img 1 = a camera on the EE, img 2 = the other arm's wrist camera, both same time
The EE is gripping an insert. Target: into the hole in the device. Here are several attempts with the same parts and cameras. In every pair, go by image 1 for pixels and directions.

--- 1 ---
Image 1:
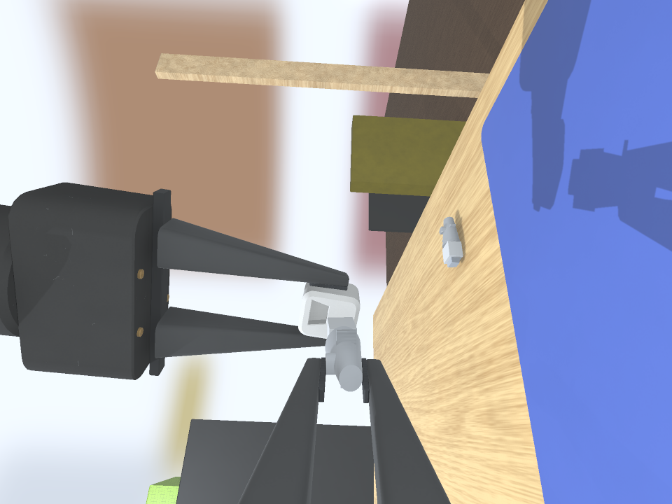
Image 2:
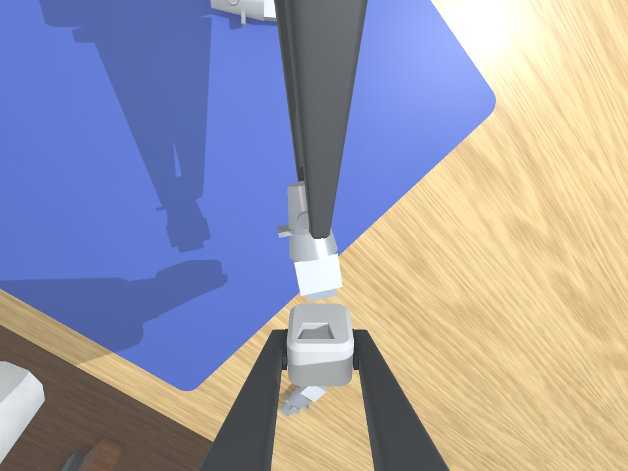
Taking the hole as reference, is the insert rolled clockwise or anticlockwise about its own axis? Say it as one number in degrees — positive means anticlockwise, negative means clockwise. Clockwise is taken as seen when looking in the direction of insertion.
9.0
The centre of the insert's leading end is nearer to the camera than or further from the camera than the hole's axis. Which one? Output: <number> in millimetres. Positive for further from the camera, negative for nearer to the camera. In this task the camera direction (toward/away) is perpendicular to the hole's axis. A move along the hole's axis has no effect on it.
3.7
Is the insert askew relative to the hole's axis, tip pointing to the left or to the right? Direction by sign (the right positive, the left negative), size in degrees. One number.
-5.3
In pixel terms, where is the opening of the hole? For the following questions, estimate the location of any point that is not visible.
[318, 313]
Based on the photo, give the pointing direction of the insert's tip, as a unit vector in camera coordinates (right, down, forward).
[-0.09, -0.17, 0.98]
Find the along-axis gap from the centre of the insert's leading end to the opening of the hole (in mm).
10.7 mm

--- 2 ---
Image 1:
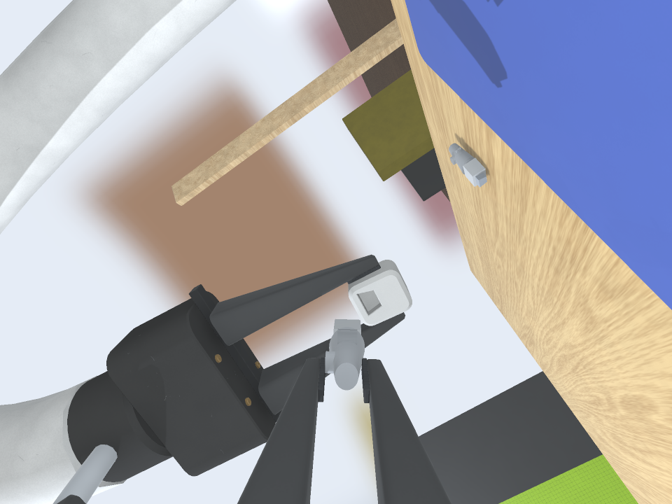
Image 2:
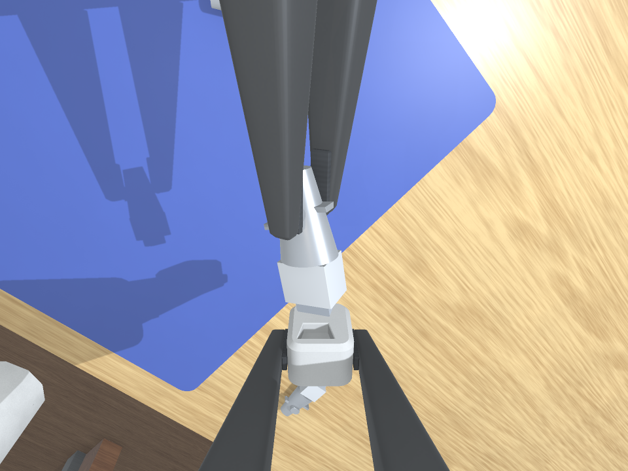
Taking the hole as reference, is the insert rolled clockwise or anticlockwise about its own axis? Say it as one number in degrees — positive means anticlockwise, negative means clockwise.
-28.3
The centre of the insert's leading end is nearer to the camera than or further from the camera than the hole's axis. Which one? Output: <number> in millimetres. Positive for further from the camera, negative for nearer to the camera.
7.0
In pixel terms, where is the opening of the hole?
[370, 301]
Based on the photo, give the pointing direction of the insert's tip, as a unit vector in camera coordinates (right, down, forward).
[0.03, -0.13, 0.99]
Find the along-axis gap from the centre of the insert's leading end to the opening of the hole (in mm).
23.6 mm
